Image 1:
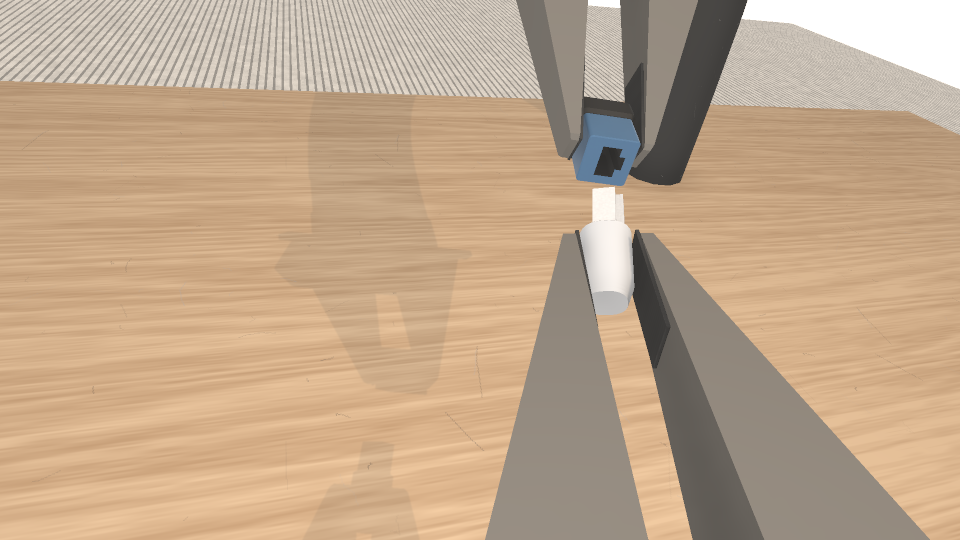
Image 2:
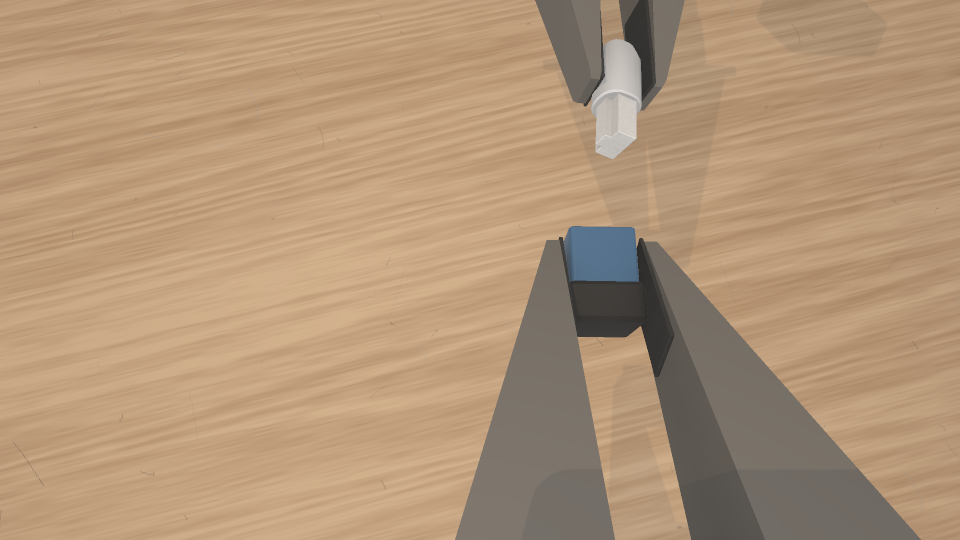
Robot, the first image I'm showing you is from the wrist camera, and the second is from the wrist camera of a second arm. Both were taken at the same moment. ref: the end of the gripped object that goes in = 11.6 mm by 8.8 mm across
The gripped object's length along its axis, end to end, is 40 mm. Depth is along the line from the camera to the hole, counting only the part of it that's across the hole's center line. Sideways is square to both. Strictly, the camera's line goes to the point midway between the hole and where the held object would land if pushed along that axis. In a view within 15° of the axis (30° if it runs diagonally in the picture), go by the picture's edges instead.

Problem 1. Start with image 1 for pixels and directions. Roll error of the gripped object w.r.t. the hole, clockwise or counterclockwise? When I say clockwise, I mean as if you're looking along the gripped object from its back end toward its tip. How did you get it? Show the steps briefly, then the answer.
Across its tip, its midline runs from (590, 202) to (619, 199)
Matched to the hole, that would run from (591, 198) to (618, 203)
So it's rolled about 23° counterclockwise
=> Counterclockwise
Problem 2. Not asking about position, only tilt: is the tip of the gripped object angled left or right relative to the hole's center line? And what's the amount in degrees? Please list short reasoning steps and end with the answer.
Tip at (605, 201)
30 mm back along its center line: (606, 275)
If it were straight, that would be at (622, 267)
The difference has a component of 18.0 px left
At about 3.73 px/mm, that's 18.0 / 3.73 = 4.8 mm
Its back end leans asin(4.8 / 30) = 9° that way, so its tip points right
=> 9° right
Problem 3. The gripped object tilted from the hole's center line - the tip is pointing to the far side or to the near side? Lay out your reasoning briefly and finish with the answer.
If it were straight, the gripped object would be seen about 39° from end-on
It's seen about 43° from end-on
Its back end leans 43 - 39 = 4° to the far side, so its tip points to the near side
=> Near side
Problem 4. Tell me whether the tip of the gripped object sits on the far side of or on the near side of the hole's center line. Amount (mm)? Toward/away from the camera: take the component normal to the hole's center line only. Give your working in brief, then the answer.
Image 1: tip at (605, 201), hole at (607, 162)
Image 2: tip at (615, 146), hole at (595, 238)
Let g be the gap along the axis, d the offset away from image 1's camera, and s the offset to the right in image 1
s ≈ -4.1 mm
In image 1 it looks 11.2 mm out along the axis: 0.57 g + 0.82 d + 0.01 s = 11.2
In image 2 it looks 27.7 mm out along the axis: 0.93 g - 0.27 d + 0.25 s = 27.7
Solving: g = 29.0 mm, d = -6.5 mm
=> 6.5 mm to the near side
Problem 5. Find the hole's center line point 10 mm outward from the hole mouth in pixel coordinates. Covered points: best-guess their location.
(612, 178)
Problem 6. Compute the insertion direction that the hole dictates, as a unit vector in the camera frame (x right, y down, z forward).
[0.01, -0.69, 0.72]
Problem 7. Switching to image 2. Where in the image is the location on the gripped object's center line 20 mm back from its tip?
(616, 96)
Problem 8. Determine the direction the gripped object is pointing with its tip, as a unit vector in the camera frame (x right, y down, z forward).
[-0.12, 0.89, -0.45]
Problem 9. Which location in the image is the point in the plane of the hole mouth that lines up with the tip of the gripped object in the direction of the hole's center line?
(621, 234)
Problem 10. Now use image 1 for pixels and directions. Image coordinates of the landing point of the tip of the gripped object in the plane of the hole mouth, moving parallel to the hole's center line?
(592, 151)
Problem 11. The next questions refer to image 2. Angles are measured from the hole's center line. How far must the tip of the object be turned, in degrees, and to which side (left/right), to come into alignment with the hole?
4 degrees, right
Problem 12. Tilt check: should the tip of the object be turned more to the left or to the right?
right
